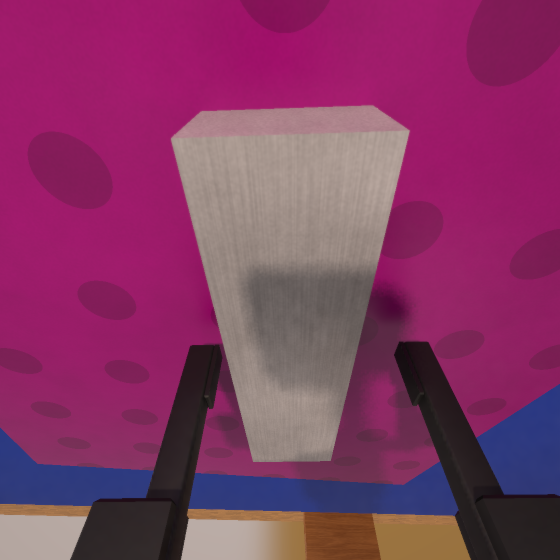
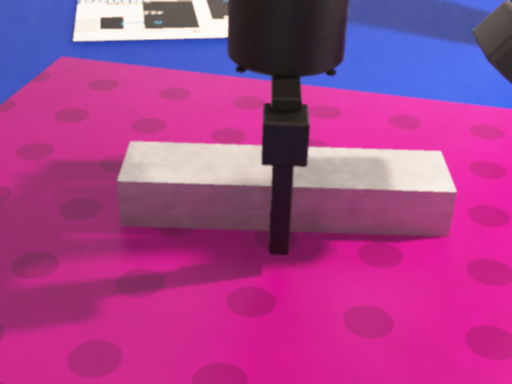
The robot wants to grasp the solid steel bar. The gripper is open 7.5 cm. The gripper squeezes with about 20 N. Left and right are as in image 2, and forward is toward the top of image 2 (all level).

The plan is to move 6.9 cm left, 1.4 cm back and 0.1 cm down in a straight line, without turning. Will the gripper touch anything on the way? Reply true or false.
true
